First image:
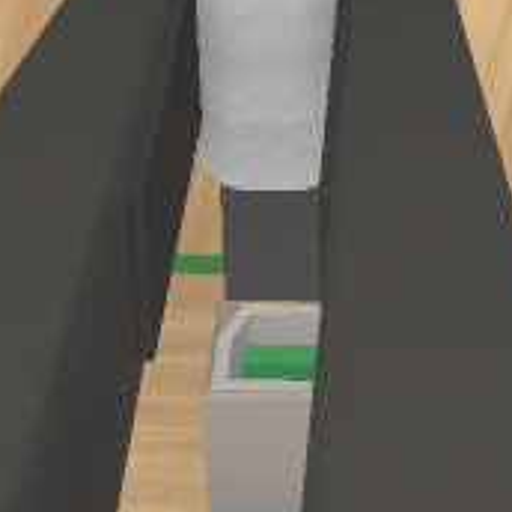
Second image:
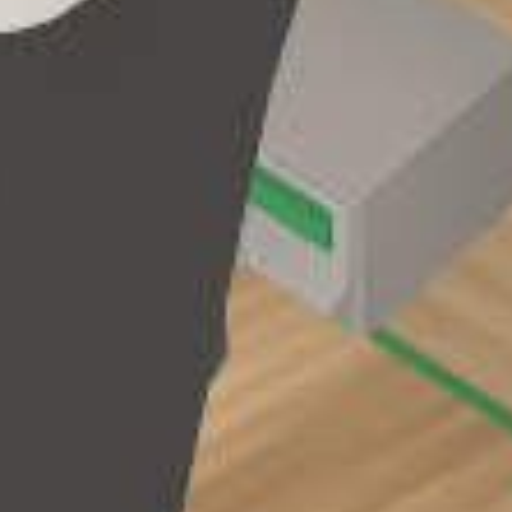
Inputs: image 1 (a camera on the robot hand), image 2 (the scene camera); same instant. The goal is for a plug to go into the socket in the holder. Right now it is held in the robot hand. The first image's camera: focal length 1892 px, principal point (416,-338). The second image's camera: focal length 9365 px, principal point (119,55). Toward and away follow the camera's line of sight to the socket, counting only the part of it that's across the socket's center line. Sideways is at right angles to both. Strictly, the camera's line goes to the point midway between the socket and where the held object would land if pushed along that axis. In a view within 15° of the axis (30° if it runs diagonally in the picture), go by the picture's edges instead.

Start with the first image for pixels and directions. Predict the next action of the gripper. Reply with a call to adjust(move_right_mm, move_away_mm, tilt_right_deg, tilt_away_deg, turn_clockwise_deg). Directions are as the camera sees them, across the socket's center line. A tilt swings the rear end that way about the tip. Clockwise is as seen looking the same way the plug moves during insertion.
adjust(0.0, 0.1, 0, 0, 0)
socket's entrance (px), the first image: (281,346)
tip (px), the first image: (279,272)
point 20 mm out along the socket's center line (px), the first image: (275,148)
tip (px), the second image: (173,306)
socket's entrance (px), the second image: (272,219)
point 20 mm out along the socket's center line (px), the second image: (17,446)
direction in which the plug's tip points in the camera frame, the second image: [0.67, -0.57, 0.48]
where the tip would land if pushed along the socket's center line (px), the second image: (272,218)
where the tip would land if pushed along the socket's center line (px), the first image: (281,347)
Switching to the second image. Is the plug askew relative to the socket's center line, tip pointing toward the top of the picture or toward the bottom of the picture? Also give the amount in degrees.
0°
